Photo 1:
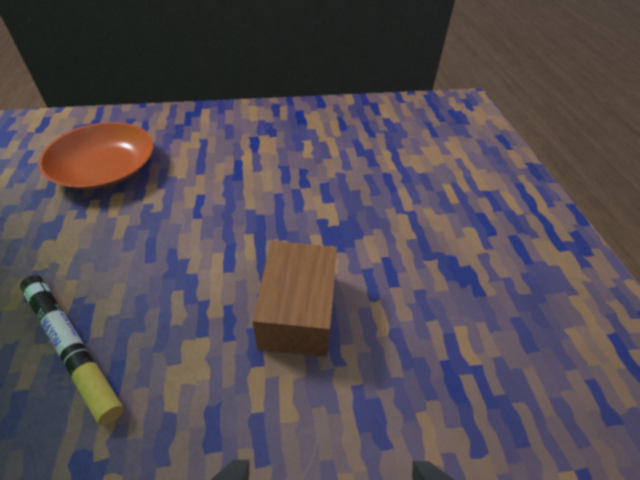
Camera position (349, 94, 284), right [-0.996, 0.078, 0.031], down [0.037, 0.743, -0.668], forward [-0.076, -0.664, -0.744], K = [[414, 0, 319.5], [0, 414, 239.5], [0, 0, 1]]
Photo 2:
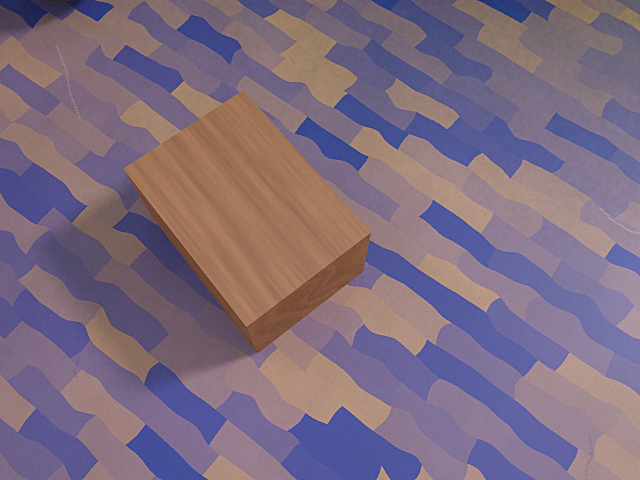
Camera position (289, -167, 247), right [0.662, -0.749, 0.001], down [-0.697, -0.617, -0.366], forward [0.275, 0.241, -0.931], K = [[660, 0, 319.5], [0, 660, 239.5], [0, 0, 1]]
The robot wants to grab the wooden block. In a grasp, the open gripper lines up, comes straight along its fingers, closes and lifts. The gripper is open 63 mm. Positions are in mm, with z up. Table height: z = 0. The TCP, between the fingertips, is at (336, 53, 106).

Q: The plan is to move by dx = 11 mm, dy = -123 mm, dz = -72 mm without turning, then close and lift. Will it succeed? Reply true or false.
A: true
